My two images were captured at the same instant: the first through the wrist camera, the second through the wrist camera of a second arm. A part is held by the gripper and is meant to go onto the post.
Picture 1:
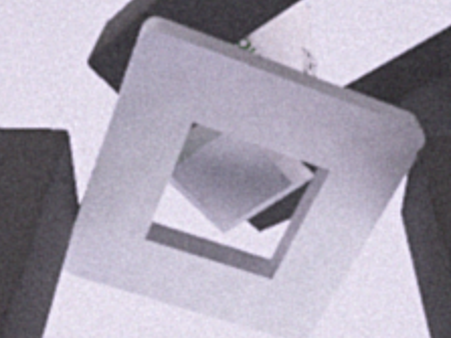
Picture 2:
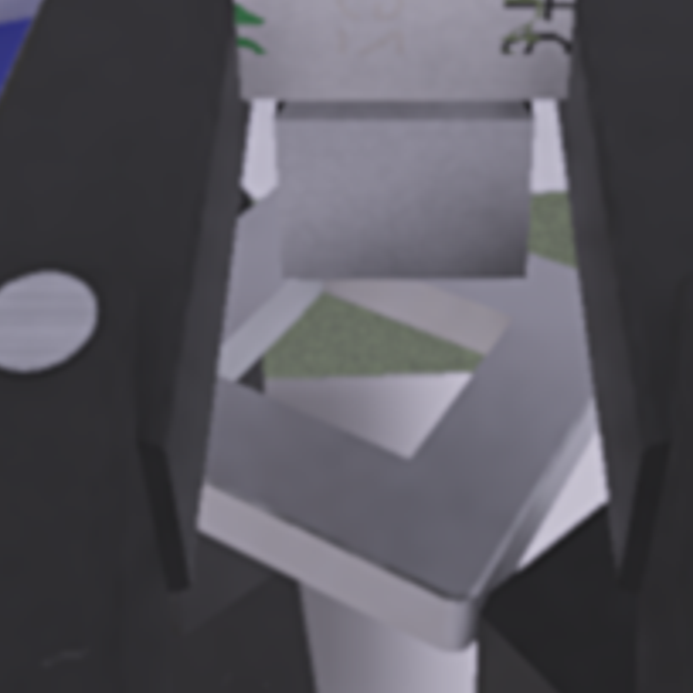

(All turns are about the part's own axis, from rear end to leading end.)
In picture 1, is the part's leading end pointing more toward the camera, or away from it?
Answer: away
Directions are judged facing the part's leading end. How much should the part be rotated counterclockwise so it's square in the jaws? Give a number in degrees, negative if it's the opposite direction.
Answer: -21.2
